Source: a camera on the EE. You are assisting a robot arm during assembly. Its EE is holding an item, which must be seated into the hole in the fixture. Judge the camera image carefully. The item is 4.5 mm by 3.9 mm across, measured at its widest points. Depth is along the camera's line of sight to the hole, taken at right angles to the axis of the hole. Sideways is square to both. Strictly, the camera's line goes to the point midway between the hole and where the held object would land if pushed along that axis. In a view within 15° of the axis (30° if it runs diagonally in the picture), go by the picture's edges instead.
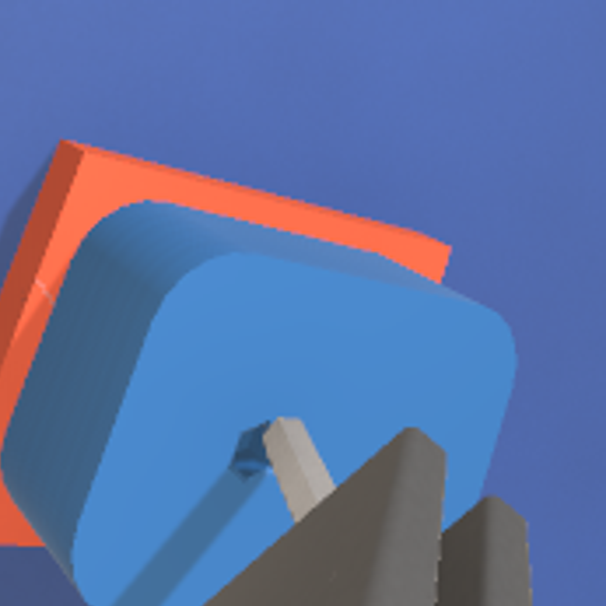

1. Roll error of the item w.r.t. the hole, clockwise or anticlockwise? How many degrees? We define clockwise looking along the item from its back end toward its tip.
23 degrees clockwise
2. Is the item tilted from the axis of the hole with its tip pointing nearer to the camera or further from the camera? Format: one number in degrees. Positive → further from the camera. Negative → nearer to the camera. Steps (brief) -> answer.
Tip at (284, 438)
10 mm back along its center line: (301, 475)
If it were straight, that would be at (337, 481)
The difference has a component of 28.2 px nearer to the camera
At about 8.82 px/mm, that's 28.2 / 8.82 = 3.2 mm
Its back end leans asin(3.2 / 10) = 19° that way, so its tip points further from the camera
Answer: 19
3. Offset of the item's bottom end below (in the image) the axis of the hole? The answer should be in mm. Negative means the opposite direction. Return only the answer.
-2.4
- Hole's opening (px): (258, 452)
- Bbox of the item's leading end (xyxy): [262, 416, 306, 460]
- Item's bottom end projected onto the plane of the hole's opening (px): (274, 430)
